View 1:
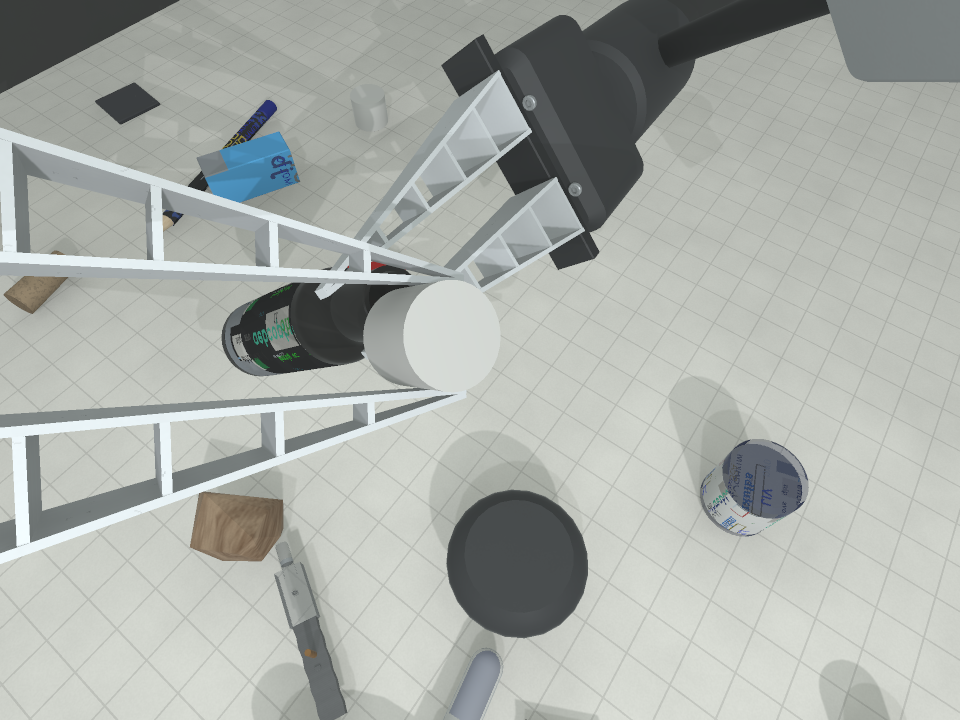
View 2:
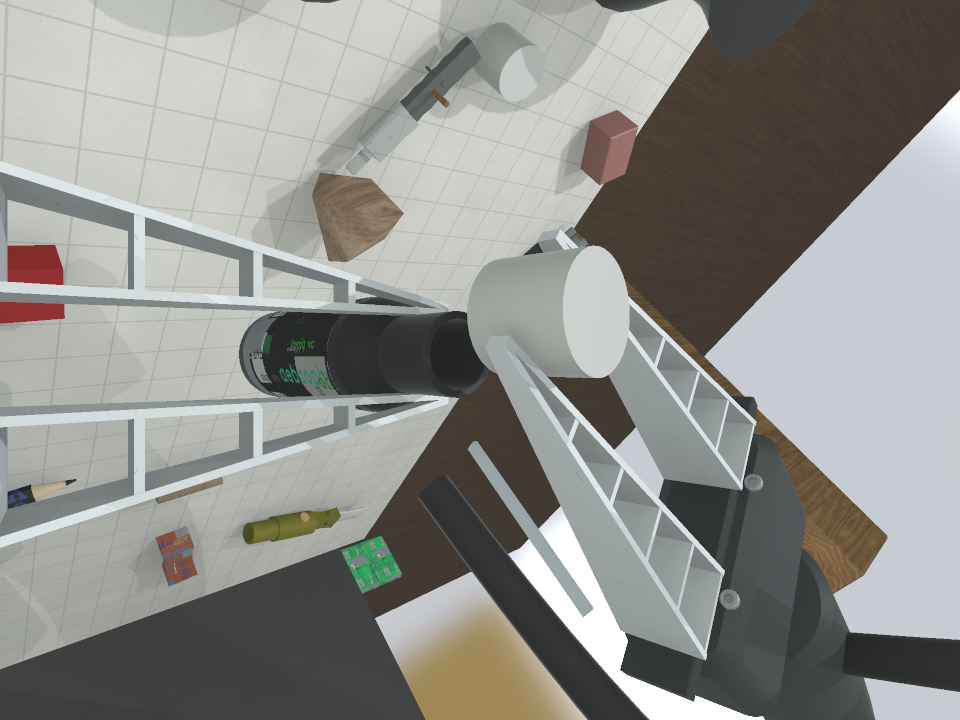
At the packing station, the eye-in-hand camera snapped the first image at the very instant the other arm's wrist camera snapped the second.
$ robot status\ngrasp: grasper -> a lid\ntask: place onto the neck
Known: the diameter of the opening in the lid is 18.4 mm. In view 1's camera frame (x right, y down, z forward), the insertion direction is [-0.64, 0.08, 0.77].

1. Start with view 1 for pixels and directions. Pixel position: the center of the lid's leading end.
(409, 337)
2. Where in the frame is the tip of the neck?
(394, 299)
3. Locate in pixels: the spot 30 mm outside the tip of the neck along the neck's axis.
(471, 277)
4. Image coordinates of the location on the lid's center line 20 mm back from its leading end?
(451, 336)
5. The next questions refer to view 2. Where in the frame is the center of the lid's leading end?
(505, 317)
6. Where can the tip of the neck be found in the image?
(459, 354)
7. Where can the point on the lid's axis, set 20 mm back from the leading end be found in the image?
(593, 312)
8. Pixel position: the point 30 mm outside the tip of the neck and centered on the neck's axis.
(573, 354)
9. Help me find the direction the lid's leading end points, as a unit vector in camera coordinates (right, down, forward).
[-0.75, 0.00, 0.66]
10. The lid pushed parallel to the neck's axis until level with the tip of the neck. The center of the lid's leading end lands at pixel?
(484, 318)
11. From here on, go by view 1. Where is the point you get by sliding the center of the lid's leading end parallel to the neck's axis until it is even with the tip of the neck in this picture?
(394, 339)
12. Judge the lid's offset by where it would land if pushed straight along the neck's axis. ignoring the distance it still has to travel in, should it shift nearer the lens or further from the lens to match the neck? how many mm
further from the lens, 2.9 mm
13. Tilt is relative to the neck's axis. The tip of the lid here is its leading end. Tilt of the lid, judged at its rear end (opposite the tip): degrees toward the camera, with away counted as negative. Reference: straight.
8°
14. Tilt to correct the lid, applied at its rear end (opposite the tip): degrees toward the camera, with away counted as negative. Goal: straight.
-8°
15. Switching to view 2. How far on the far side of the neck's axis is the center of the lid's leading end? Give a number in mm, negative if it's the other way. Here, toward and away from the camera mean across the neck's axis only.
7.0
